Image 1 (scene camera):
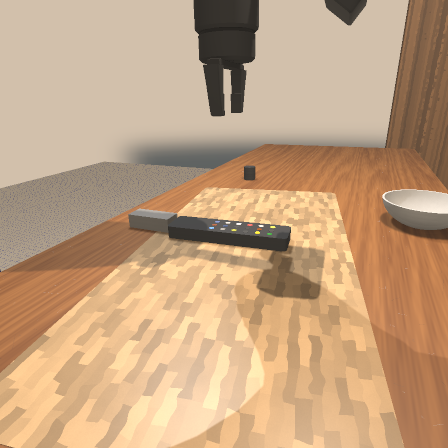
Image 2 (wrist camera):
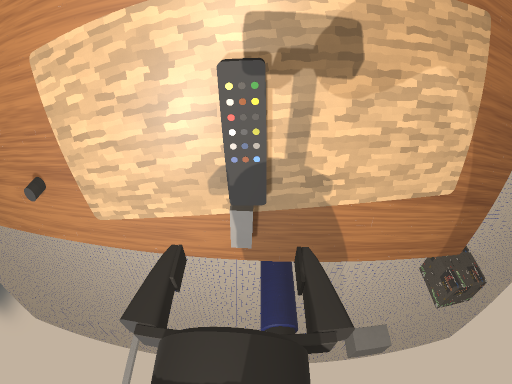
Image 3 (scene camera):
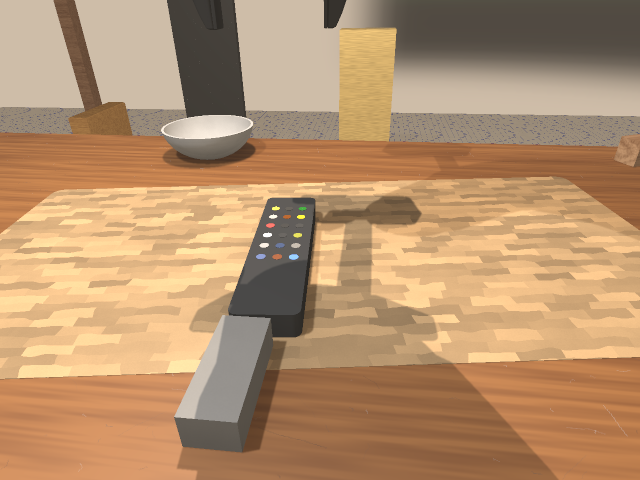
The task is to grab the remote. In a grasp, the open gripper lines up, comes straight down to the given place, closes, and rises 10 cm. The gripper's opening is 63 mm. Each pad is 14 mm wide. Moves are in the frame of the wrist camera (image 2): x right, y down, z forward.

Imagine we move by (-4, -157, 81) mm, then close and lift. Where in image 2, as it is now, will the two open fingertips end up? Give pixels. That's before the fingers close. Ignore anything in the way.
(208, 63) and (274, 62)

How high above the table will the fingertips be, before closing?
6 mm

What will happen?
It's held firmly, and lifts cleanly.

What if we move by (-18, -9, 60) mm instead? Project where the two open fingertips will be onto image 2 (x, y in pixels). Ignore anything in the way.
(182, 223) and (261, 224)

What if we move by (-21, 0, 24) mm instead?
(164, 242) and (257, 245)

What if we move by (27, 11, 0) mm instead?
(231, 272) and (339, 270)

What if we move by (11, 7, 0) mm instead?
(204, 263) and (314, 264)
